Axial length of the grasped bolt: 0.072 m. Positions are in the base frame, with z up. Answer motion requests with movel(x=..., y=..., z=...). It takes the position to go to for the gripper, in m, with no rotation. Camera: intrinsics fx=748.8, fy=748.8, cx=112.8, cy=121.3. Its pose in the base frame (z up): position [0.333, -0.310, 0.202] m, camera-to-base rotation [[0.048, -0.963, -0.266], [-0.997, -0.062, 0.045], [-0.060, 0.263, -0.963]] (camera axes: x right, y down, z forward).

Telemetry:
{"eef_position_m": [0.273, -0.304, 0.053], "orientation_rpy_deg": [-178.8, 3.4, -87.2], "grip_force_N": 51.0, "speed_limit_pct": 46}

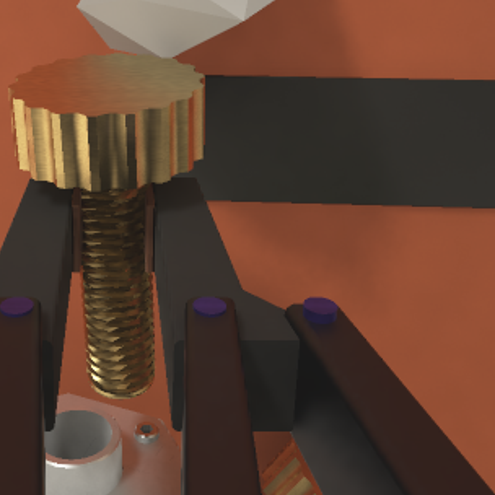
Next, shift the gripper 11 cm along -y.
movel(x=0.273, y=-0.414, z=0.053)
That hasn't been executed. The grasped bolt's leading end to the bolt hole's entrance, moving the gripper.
movel(x=0.260, y=-0.294, z=0.057)
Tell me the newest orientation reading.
[-178.8, 3.4, -87.2]
